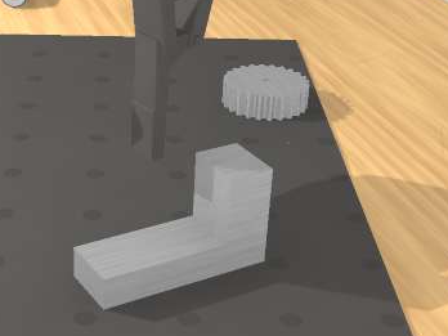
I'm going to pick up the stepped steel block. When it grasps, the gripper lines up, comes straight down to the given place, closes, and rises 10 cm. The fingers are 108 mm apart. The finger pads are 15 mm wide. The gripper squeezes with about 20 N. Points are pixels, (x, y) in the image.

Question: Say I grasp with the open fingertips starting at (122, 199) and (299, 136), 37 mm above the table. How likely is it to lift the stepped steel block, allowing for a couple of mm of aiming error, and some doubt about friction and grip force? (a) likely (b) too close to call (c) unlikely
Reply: a
